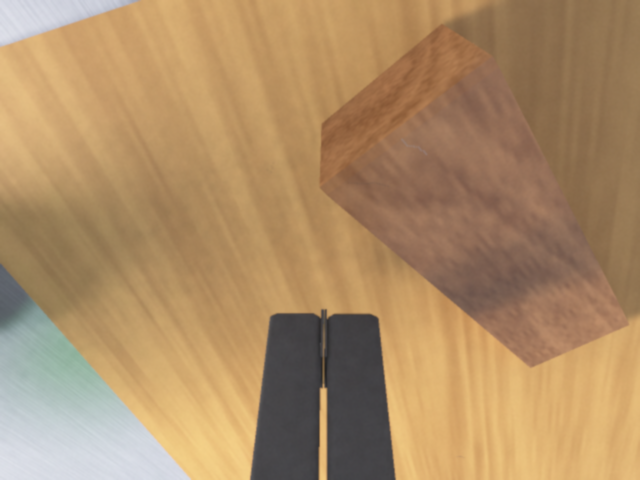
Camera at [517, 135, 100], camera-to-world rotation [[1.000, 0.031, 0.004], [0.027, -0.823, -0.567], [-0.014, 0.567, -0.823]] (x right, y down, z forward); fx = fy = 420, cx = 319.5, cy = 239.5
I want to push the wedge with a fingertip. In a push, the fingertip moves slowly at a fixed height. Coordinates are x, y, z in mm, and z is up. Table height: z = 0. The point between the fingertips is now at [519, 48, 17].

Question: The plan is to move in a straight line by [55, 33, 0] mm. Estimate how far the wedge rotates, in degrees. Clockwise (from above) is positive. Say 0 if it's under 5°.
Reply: -48

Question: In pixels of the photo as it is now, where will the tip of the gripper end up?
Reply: [561, 234]

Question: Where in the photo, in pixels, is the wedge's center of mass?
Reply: [480, 220]
